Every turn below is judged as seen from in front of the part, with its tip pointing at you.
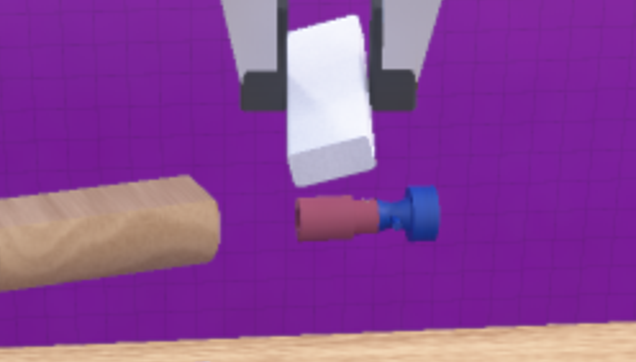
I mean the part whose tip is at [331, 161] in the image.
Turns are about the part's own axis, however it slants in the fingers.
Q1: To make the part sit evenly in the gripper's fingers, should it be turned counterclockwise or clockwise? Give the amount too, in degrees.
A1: 15° clockwise
